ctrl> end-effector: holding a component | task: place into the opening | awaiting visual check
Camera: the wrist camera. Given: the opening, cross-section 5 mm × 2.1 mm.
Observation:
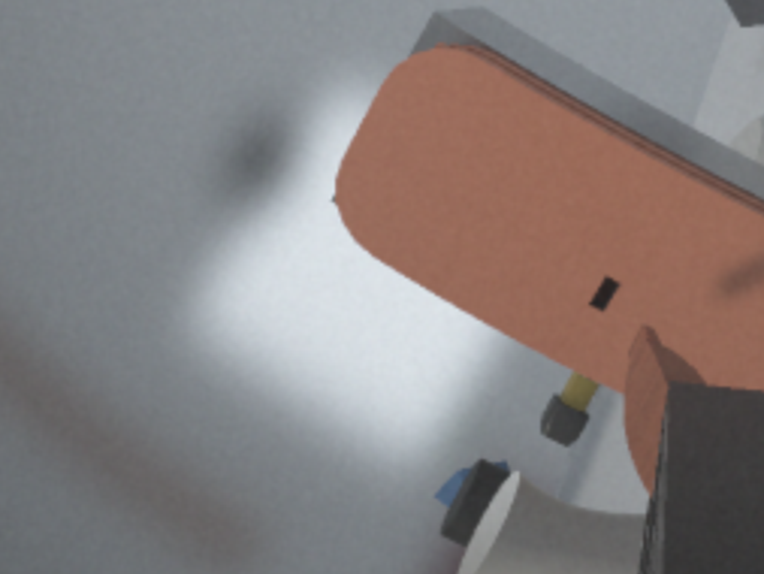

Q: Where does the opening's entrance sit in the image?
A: (604, 294)
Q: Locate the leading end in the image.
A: (640, 340)
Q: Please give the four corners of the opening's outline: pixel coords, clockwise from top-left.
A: (606, 277), (619, 283), (602, 311), (590, 304)
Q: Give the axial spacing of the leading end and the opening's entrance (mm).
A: 9.5 mm
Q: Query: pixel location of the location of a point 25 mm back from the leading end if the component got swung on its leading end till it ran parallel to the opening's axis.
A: (642, 429)
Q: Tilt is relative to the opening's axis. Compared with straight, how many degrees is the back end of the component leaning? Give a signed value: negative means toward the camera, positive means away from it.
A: -9°
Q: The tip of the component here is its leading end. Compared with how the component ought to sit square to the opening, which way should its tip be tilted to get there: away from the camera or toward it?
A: Toward it
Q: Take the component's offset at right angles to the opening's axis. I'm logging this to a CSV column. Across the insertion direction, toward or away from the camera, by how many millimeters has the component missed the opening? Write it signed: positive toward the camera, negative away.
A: -3.0
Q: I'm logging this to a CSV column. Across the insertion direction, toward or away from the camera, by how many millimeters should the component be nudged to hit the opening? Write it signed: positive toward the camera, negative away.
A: 3.0
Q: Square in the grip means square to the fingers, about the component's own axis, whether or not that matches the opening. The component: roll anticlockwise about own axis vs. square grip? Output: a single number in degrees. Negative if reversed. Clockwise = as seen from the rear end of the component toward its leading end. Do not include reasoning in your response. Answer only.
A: -20
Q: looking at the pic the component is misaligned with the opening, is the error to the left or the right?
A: to the right
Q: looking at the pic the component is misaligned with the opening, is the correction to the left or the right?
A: to the left
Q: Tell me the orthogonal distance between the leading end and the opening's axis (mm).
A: 6.0 mm
